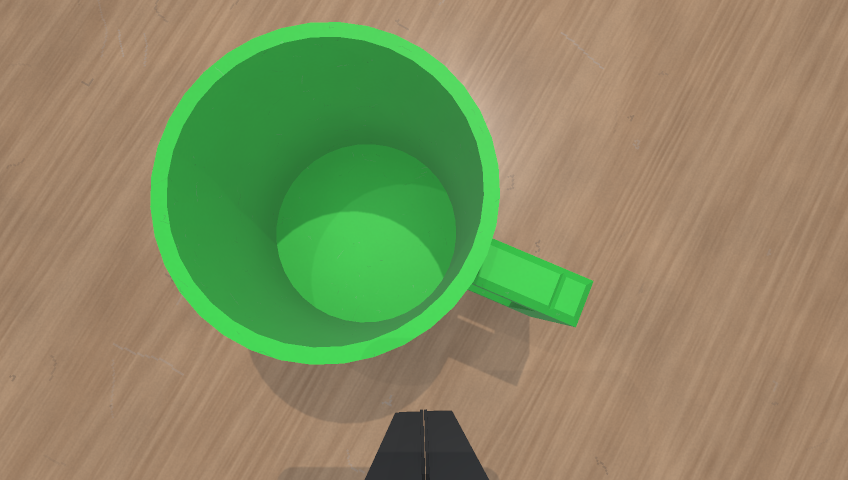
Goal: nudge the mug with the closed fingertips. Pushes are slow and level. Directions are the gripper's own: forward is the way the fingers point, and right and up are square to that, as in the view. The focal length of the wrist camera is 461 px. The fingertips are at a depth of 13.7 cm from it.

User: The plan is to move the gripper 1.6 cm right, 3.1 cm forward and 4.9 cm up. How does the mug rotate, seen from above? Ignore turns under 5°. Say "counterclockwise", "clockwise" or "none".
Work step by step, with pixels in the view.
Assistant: The push goes from [423, 419] to [469, 225].
In the view, it goes mostly up.
The center of mass is at [373, 226].
The push's line passes right of the center of mass.
Pushing up, right of the center of mass, turns it counterclockwise.
Answer: counterclockwise

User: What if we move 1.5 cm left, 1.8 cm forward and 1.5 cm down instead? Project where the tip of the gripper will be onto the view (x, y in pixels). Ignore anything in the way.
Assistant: [381, 411]

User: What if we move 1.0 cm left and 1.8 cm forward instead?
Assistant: [391, 377]
